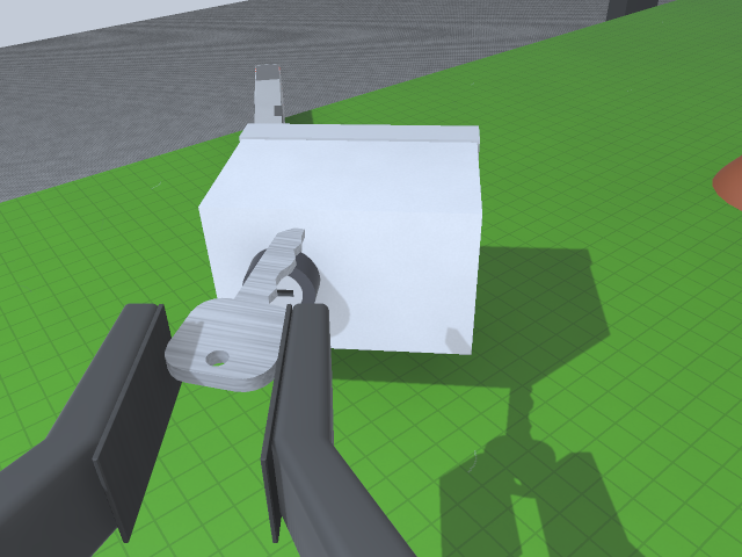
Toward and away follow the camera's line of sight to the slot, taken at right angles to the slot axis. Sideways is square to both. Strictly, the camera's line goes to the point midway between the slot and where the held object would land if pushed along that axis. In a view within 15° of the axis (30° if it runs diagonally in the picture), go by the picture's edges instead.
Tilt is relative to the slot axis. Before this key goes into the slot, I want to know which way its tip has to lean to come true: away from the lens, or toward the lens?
Away from the lens

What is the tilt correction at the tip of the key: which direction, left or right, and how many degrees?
Left, 7°

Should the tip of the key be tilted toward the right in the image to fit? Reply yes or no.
no

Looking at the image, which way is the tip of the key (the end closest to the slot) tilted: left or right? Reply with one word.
right

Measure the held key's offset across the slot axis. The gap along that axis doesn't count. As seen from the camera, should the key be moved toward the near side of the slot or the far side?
far
